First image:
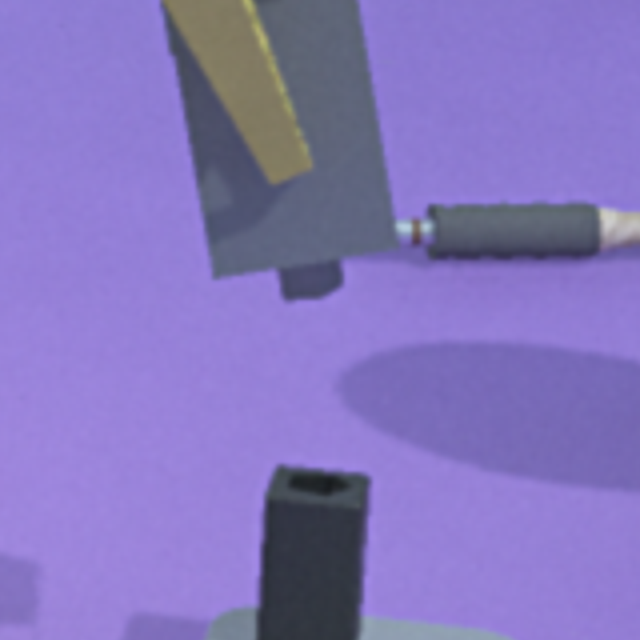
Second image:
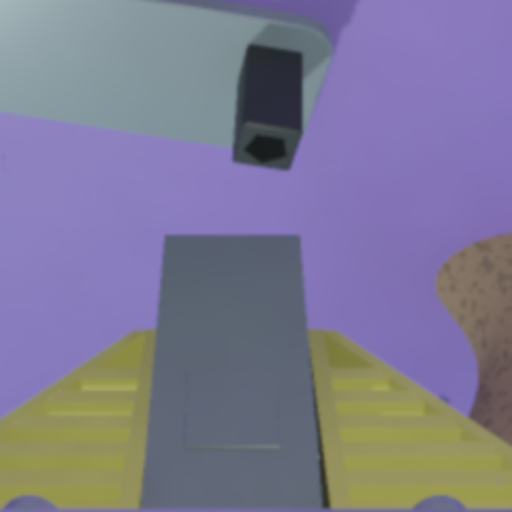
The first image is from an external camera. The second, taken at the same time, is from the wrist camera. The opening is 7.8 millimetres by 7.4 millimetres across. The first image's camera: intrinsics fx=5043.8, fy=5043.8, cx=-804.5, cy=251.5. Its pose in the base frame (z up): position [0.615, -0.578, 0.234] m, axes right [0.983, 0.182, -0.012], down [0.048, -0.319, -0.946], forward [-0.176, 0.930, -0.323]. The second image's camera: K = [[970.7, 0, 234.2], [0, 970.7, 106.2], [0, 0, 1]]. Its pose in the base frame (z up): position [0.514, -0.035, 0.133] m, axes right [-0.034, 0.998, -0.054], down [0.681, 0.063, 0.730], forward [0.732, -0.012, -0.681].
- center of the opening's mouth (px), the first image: (318, 483)
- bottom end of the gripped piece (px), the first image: (310, 291)
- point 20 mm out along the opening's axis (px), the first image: (328, 317)
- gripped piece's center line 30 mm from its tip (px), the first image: (265, 33)
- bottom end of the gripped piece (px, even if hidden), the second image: (232, 257)
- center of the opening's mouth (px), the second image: (266, 148)
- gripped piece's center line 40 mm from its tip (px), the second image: (231, 490)
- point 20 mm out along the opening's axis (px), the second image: (262, 244)
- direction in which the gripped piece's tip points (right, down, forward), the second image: [0.00, -0.57, 0.82]
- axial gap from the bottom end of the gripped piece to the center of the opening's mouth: 24.5 mm
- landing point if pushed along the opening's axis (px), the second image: (240, 137)
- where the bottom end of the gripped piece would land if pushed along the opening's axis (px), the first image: (297, 497)
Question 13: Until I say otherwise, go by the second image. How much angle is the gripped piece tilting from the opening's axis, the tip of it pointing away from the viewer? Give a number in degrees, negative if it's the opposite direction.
12
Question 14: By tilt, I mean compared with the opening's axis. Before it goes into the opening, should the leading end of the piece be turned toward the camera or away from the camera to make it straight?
toward
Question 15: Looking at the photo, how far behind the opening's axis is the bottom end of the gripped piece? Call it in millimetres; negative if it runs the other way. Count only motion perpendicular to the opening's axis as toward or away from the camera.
-2.5
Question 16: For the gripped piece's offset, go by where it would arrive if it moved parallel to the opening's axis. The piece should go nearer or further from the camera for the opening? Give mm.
Further, 2.5 mm.
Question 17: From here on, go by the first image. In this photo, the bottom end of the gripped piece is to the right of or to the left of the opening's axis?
left
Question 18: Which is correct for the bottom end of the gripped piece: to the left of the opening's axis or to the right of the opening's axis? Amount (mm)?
left, 2.2 mm
